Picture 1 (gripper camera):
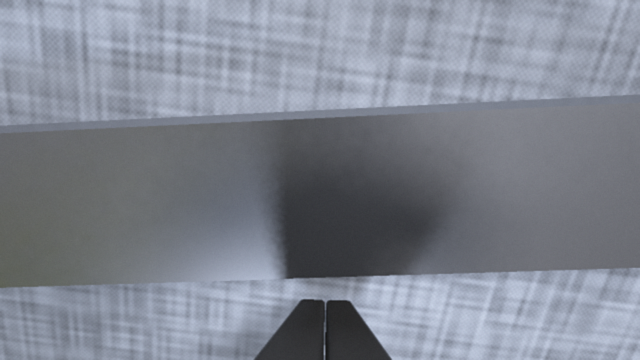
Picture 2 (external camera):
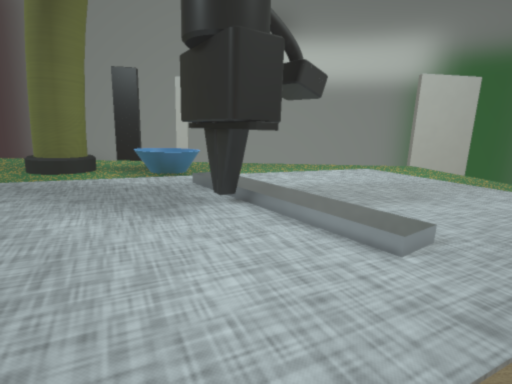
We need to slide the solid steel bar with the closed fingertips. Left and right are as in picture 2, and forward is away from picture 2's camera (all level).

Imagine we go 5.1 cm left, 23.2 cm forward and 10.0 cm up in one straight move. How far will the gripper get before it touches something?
All the way
